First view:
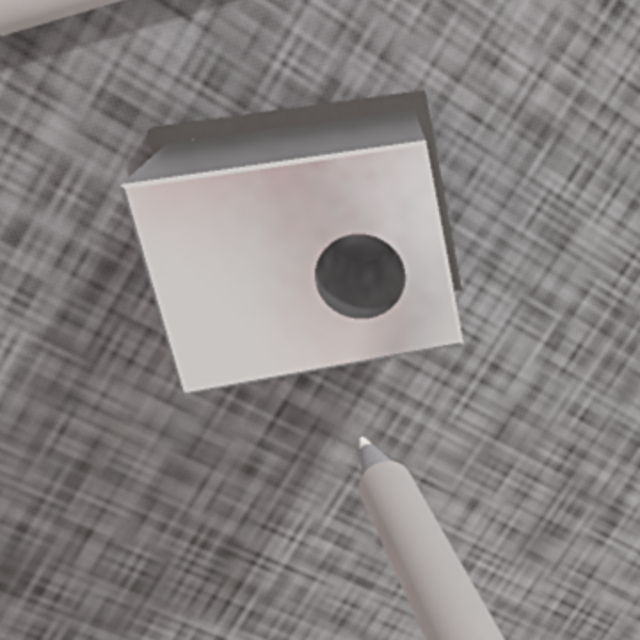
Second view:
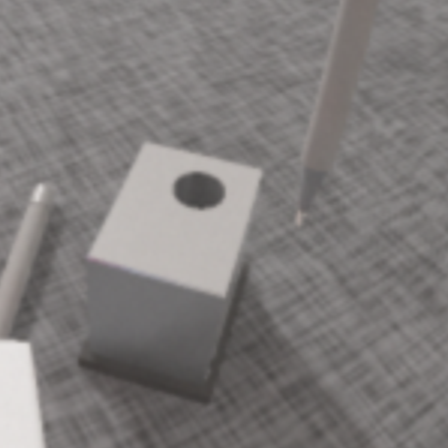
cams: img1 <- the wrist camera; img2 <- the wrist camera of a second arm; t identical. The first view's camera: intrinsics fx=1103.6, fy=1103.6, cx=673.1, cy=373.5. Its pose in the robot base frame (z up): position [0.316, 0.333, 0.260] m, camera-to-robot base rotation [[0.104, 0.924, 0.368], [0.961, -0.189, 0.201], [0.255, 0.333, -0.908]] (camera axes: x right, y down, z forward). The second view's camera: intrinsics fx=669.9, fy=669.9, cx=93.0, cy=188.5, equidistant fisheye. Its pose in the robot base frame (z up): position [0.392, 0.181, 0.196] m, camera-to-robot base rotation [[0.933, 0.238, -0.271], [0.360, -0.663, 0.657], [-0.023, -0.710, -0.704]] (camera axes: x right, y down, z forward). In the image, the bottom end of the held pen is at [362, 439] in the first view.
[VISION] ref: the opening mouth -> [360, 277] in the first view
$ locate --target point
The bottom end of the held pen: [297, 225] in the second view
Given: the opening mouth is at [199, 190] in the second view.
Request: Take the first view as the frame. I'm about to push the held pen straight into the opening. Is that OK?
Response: Not yet. Tilt the held pen's tail end 11 degrees left, pivoting on its leading end. Move the held pen 31.5 mm towards the camera. Then push it straight in.
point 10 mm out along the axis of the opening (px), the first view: [360, 291]
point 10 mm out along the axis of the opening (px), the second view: [202, 165]
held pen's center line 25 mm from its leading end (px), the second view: [320, 151]
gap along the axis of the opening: 1.9 mm
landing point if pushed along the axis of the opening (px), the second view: [296, 229]
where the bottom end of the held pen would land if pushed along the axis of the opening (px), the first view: [362, 435]
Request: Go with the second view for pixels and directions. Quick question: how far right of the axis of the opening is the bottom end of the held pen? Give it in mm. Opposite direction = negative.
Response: +30.4
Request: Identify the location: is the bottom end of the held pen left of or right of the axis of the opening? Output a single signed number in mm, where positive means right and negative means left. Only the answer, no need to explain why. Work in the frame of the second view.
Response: +30.4
